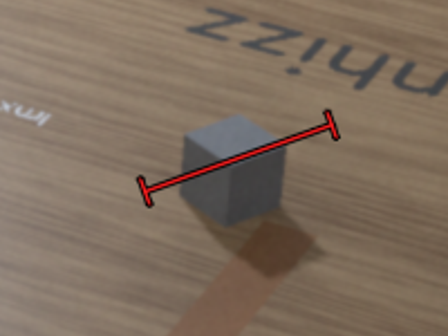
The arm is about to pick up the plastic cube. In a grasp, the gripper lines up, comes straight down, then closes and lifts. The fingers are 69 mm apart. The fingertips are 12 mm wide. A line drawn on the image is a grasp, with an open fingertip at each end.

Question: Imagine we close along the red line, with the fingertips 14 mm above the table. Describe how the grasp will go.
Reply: It's held firmly, and lifts cleanly.
